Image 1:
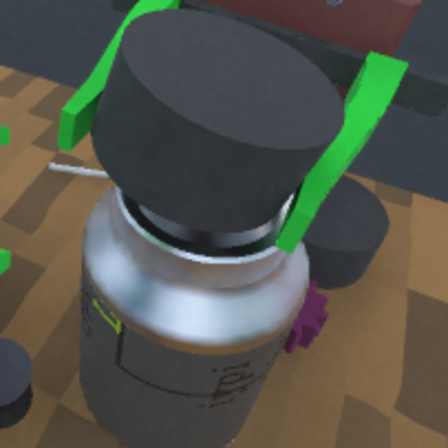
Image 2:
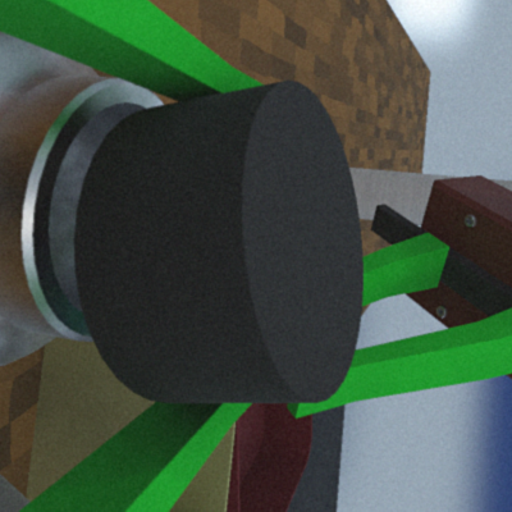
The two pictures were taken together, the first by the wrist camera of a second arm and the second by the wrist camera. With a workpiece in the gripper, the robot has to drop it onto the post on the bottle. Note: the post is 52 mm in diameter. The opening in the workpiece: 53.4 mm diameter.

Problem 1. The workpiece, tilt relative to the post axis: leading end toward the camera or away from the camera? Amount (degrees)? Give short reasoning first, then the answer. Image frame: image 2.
If it were straight, the workpiece would be seen about 62° from end-on
It's seen about 56° from end-on
Its rear end leans 62 - 56 = 6° toward the camera, so its leading end points away from the camera
Answer: away, 6 degrees
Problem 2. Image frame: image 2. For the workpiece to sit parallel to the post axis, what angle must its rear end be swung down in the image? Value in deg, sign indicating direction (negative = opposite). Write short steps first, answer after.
Leading end at (179, 248)
20 mm back along its center line: (271, 239)
If it were straight, that would be at (275, 261)
The difference has a component of 21.5 px up in the image
At about 5.4 px/mm, that's 21.5 / 5.4 = 4.0 mm
Its rear end leans asin(4.0 / 20) = 12° that way, so its leading end points down in the image
Answer: 12
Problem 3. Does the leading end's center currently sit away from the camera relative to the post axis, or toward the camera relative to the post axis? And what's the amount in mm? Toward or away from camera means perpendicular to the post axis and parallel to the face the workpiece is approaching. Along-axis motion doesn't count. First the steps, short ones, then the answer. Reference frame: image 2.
Image 2: leading end at (179, 248), post at (125, 209)
Image 1: leading end at (187, 152), post at (205, 189)
Let g be the gap along the axis, d the offset away from image 2's camera, and s the offset downward in image 2
s ≈ 6.5 mm
In image 2 it looks 11.2 mm out along the axis: 0.84 g + 0.55 d - 0.02 s = 11.2
In image 1 it looks 8.9 mm out along the axis: 0.73 g - 0.64 d + 0.24 s = 8.9
Solving: g = 12.0 mm, d = 2.2 mm
Answer: away, 2.2 mm
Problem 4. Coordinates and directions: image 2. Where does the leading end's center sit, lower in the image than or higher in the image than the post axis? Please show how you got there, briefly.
Leading end at (179, 248), post at (125, 209)
Gap along the axis ≈ 12.1 mm
Pushed straight on, it lands at (126, 241)
Its miss has a component of 32.3 px down in the image
Scale that way ≈ 5.01 px/mm
Offset = 32.3 / 5.01 = 6.4 mm
Answer: lower
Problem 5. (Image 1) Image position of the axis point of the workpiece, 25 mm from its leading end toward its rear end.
(224, 82)
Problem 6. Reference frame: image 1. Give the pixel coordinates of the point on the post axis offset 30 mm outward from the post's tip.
(224, 106)
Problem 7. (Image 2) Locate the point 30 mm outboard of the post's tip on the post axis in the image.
(265, 225)
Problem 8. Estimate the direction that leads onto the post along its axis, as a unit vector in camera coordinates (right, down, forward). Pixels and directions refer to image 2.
[-0.96, -0.09, 0.25]
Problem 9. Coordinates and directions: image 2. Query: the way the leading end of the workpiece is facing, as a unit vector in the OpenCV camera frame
[-0.94, 0.13, 0.32]
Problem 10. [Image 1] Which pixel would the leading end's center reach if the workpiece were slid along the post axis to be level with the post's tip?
(181, 183)
